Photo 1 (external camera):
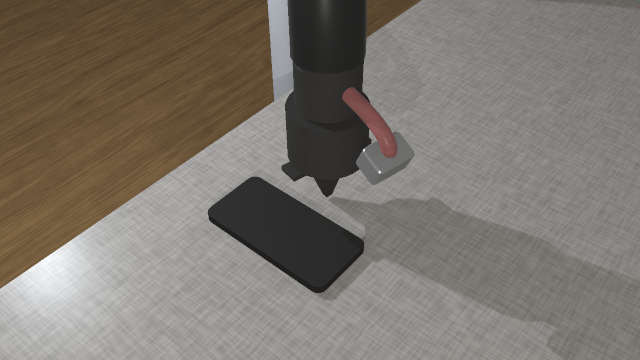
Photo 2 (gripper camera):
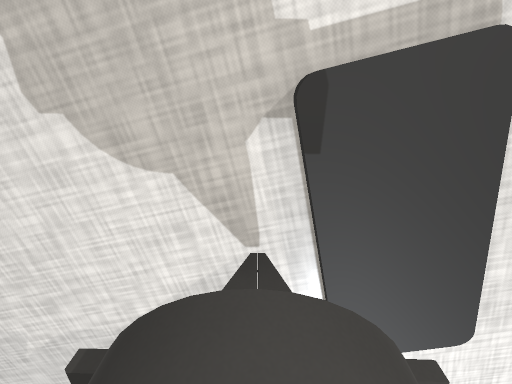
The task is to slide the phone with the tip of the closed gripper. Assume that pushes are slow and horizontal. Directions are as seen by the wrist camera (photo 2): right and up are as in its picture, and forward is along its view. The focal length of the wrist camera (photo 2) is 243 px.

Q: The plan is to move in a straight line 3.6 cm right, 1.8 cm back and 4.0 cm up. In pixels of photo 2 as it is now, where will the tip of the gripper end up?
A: (347, 169)

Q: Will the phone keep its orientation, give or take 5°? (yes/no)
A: no

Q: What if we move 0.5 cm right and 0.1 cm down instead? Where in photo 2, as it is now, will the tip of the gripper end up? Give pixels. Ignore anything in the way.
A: (267, 260)

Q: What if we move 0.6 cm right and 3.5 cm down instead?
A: (269, 331)
